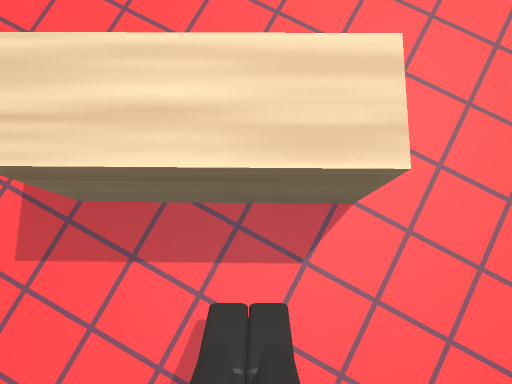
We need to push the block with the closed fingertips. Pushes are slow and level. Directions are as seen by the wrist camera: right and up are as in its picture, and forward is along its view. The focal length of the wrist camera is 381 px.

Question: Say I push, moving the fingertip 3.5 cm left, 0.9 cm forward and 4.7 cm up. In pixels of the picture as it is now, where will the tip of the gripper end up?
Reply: [111, 121]

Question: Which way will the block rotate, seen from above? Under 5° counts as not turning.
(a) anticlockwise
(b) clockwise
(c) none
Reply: b

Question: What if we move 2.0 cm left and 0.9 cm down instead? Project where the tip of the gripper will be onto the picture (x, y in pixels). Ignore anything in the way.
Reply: [162, 361]
